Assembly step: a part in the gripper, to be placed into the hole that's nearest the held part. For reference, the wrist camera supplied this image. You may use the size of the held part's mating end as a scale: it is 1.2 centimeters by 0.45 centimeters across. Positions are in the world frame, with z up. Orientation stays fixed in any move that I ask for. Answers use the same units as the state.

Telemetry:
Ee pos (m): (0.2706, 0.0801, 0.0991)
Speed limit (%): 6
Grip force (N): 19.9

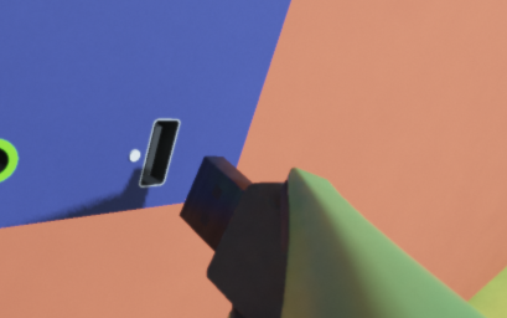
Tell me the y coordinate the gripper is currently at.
0.0801

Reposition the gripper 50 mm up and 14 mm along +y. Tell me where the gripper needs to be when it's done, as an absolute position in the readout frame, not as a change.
(0.2706, 0.0941, 0.1491)
